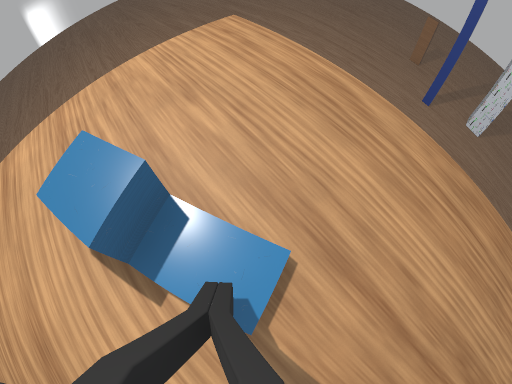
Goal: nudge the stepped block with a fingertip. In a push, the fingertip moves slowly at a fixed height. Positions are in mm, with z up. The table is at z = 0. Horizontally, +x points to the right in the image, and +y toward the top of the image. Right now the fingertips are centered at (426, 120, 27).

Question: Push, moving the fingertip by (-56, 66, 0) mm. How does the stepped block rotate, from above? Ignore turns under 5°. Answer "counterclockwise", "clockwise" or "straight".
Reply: counterclockwise
